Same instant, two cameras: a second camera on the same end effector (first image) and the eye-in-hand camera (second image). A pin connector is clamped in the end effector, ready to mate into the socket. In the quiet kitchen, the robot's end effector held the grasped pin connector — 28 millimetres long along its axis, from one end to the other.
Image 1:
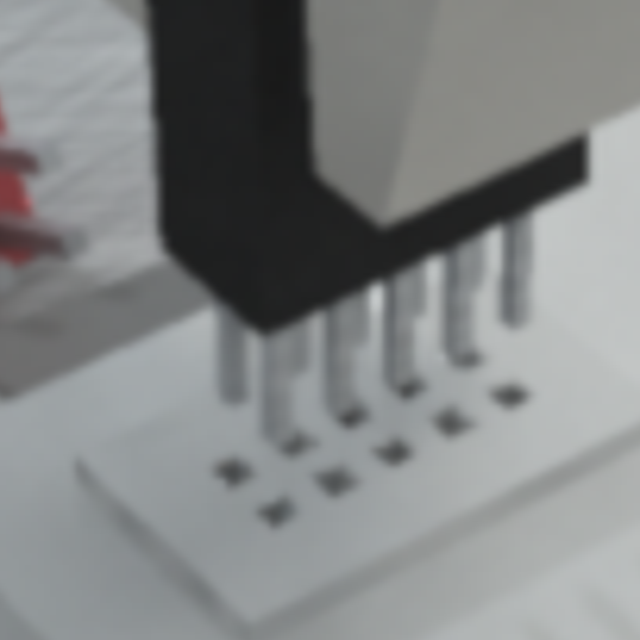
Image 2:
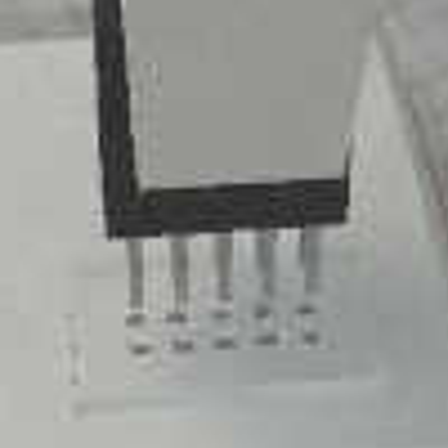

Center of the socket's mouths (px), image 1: (373, 431)
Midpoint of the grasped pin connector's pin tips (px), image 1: (375, 359)
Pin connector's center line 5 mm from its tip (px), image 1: (375, 278)
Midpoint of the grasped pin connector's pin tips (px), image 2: (222, 283)
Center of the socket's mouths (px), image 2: (223, 326)
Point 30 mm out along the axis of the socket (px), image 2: (223, 19)
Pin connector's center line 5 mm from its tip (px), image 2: (222, 235)
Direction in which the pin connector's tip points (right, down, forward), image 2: [0.00, 0.72, 0.70]
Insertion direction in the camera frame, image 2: [0.00, 0.72, 0.70]
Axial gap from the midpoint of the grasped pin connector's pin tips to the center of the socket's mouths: 0.46 cm
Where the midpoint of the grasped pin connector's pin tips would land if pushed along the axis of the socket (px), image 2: (222, 326)
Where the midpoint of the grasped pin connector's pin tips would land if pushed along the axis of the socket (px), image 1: (375, 430)
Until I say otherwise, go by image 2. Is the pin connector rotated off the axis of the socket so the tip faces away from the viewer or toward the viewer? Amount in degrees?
0°
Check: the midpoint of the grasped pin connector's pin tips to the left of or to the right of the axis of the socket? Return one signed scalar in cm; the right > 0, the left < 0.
-0.01
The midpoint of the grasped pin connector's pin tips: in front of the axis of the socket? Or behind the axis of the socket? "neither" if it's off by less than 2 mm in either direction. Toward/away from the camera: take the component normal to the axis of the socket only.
neither
